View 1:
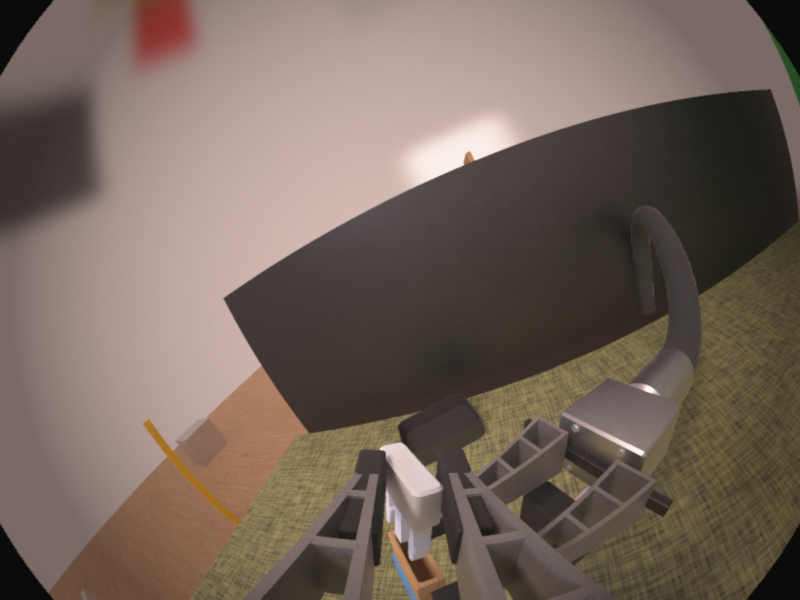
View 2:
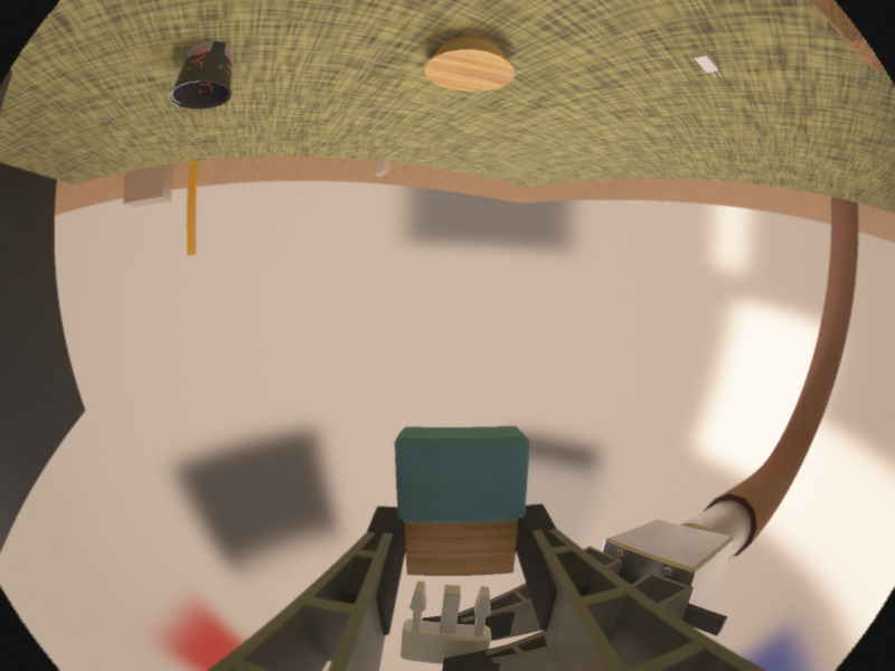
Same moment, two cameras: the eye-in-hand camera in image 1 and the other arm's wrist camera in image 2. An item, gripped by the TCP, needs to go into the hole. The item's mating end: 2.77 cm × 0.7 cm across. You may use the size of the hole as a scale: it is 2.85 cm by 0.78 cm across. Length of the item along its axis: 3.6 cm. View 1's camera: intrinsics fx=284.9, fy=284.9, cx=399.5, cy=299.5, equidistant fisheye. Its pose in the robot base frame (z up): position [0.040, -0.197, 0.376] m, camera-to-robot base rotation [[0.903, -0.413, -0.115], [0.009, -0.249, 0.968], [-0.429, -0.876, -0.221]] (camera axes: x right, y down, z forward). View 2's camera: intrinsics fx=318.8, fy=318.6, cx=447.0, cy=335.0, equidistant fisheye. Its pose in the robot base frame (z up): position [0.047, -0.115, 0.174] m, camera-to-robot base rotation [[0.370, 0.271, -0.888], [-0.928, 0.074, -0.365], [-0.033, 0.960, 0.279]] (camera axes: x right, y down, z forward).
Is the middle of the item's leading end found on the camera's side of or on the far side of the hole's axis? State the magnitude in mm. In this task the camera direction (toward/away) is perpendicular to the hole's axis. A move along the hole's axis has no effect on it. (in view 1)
1.9 mm to the far side

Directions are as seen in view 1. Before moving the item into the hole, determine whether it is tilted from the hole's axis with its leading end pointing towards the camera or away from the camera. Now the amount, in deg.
7 deg towards

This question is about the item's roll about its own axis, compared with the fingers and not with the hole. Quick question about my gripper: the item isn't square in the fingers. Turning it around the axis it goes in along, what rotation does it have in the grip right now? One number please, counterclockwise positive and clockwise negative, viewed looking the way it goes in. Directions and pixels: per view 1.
22°

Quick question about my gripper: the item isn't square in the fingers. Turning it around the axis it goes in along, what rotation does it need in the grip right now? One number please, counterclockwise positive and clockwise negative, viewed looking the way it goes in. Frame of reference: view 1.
-22°

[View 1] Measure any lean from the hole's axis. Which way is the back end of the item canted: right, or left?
It's canted right.

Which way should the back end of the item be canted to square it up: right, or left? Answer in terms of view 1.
It should be canted left.

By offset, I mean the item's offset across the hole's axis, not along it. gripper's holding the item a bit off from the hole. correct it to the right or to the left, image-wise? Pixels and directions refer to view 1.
to the right

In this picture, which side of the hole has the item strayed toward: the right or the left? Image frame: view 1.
It has strayed toward the left.

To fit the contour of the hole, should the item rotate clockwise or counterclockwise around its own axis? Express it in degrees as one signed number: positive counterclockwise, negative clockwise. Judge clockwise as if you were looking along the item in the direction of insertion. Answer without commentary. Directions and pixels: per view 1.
-3

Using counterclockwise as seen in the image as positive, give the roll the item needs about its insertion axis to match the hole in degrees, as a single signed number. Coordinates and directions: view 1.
-3
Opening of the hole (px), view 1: (414,554)
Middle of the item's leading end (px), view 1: (406,536)
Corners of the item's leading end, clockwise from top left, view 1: (386,519), (402,515), (429,555), (411,561)
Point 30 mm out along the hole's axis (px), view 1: (405,515)
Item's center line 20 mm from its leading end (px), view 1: (407,501)
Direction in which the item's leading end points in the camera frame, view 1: [0.00, 1.00, 0.01]
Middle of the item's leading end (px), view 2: (452,589)
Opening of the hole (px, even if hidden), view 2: (459,564)
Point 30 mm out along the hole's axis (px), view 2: (458,621)
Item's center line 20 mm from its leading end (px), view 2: (447,629)
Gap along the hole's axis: 12.8 mm
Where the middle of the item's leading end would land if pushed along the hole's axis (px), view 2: (453,562)
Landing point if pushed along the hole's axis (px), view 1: (410,551)

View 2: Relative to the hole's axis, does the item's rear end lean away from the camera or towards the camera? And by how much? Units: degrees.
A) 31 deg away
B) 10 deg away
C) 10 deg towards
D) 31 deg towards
C

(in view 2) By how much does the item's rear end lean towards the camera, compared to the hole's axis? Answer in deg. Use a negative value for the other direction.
+10
